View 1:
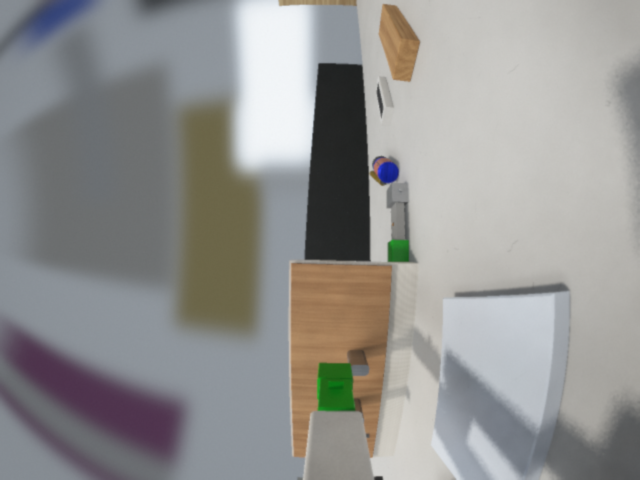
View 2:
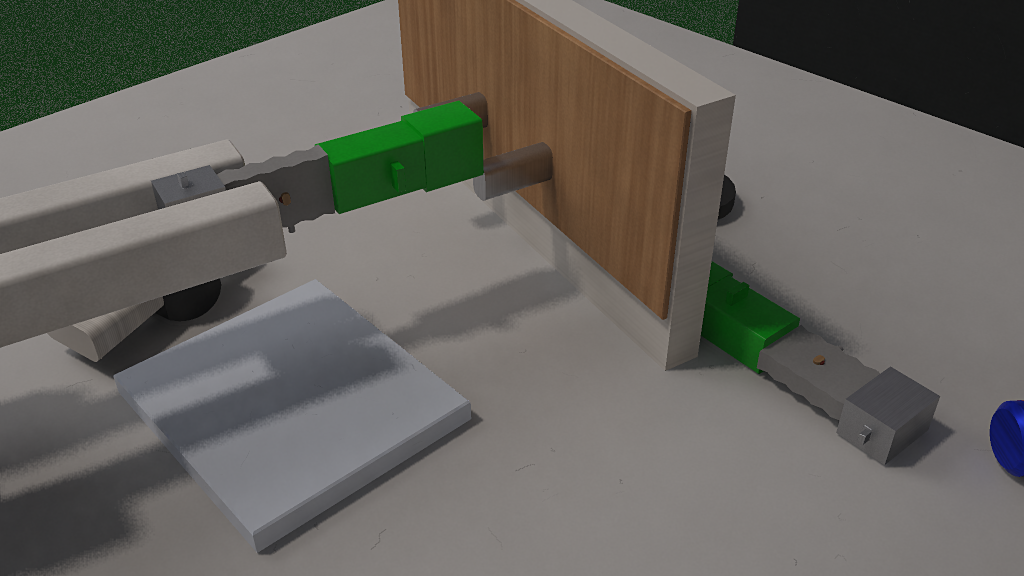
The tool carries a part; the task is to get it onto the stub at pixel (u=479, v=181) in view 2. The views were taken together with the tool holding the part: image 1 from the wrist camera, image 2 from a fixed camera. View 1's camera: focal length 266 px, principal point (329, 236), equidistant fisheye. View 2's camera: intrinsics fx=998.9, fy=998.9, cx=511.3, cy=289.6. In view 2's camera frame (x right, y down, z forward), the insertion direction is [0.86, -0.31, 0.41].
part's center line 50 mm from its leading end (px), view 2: (317, 182)
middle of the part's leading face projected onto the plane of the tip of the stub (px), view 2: (475, 136)

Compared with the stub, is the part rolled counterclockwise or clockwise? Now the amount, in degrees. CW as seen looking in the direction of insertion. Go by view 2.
0 degrees
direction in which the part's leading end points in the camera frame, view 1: [0.00, 0.03, 1.00]
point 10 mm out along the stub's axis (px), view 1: (361, 378)

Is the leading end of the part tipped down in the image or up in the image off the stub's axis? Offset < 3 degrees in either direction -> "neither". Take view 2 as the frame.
neither
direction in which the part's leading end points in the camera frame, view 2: [0.86, -0.31, 0.41]
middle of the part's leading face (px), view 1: (334, 373)
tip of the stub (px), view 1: (359, 370)
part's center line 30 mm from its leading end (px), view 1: (335, 399)
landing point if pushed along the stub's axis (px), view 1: (334, 372)
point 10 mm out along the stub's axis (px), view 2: (450, 190)
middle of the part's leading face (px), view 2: (471, 137)

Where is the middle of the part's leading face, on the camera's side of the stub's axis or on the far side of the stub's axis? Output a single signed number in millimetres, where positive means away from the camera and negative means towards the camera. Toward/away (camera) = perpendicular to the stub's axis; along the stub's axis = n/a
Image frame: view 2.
-7.3

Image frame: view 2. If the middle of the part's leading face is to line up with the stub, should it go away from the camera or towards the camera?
away

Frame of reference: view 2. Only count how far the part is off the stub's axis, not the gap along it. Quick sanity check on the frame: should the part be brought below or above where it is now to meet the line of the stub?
Below

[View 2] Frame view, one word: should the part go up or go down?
down

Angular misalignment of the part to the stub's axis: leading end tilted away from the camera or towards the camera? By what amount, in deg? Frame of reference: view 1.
0 degrees
